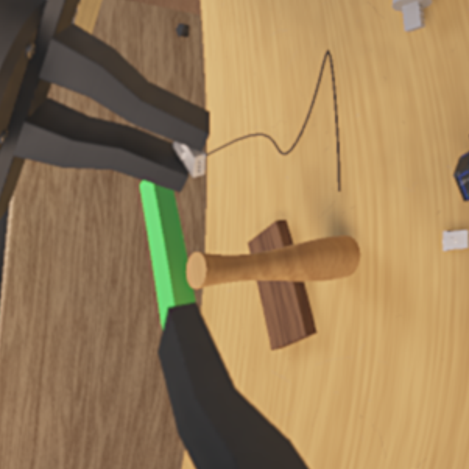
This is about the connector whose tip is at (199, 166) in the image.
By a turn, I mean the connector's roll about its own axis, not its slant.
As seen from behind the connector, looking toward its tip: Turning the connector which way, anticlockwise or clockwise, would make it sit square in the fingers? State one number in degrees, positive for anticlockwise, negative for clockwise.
26
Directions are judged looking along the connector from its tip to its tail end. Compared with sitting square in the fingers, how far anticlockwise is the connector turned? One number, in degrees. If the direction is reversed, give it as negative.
26
